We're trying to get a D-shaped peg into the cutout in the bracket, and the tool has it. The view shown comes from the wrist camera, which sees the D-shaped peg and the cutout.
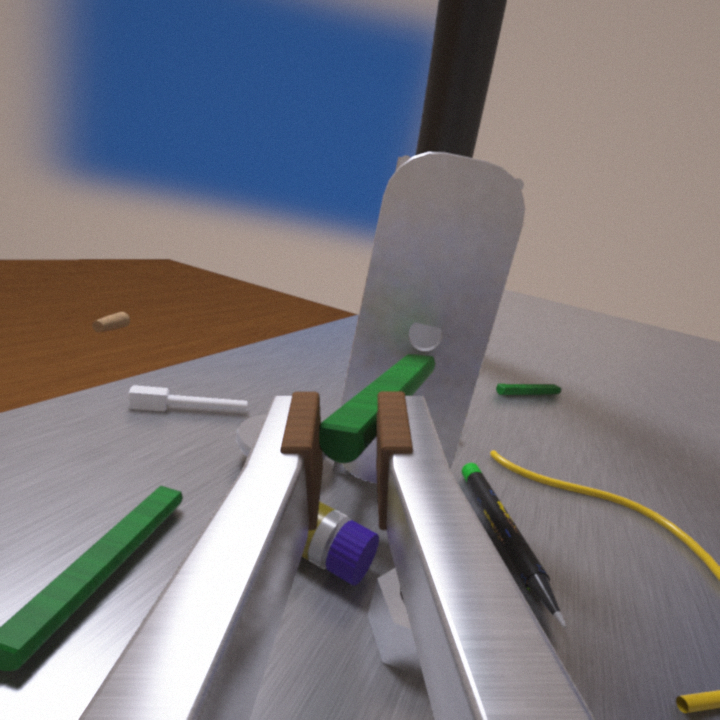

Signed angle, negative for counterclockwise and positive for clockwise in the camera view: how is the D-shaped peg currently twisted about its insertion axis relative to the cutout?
-11°
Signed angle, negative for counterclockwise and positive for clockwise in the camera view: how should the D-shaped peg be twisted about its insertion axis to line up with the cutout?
11°
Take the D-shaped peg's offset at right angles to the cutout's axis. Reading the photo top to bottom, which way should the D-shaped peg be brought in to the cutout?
Toward the top
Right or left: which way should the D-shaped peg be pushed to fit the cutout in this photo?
It should be pushed to the right.
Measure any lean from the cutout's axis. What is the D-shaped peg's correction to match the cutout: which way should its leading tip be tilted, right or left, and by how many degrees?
Left, 13 degrees
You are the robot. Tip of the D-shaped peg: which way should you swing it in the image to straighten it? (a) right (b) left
b
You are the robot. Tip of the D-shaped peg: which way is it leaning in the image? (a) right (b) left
a
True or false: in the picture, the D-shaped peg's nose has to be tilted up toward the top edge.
True
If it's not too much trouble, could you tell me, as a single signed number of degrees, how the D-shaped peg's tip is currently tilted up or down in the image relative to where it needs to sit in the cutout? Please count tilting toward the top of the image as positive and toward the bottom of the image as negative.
-3°
